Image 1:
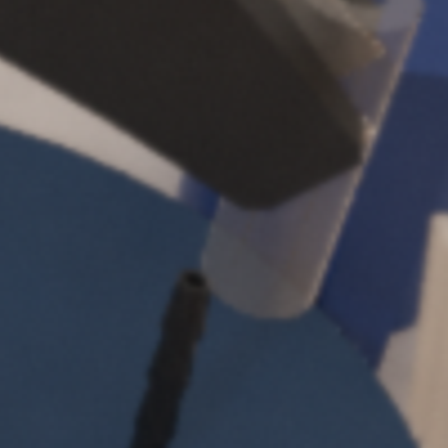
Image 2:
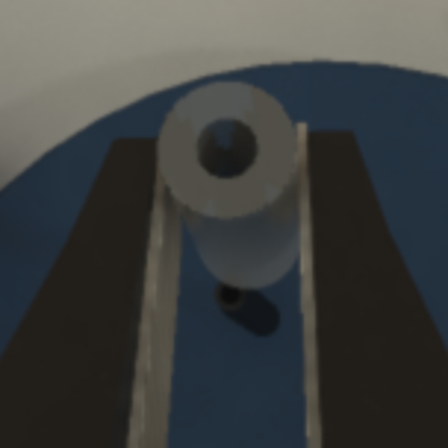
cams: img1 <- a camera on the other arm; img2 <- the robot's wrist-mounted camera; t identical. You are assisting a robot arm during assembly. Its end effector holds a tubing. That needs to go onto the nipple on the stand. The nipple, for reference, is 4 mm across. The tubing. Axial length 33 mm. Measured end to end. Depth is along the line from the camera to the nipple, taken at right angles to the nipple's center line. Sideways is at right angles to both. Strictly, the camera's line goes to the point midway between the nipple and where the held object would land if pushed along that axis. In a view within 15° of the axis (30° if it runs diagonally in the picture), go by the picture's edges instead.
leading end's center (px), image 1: x=257, y=278
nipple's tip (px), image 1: x=195, y=280
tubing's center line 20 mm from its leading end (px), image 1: x=316, y=111
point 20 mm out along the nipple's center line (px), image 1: x=244, y=103
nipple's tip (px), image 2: x=230, y=293
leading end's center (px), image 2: x=249, y=235
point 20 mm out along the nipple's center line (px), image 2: x=194, y=266
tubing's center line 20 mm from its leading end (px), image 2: x=237, y=188
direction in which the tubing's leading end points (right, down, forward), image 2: [0.05, 0.42, 0.91]
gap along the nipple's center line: 4.0 mm
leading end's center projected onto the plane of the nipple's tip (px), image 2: x=254, y=241
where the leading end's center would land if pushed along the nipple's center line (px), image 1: x=246, y=312

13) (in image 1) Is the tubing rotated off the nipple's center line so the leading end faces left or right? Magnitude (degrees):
2° left

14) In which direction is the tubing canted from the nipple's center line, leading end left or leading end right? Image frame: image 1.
left

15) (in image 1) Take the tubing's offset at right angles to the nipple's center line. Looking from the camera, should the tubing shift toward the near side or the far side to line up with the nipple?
Far side

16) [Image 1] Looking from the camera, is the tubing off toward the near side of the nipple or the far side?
Near side

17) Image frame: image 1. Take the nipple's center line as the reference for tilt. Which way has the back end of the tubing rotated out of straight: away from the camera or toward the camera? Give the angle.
Toward the camera, 5°

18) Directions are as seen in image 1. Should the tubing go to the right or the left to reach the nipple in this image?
The left

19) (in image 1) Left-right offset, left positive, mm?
-5.0 mm

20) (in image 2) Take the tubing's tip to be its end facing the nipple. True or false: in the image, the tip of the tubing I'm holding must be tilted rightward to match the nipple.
True

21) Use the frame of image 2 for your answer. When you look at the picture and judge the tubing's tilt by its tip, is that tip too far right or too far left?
The tip is too far left.

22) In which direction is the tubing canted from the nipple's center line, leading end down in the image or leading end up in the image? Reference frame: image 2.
down

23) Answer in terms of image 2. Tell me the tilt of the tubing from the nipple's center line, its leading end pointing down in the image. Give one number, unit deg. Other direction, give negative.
2
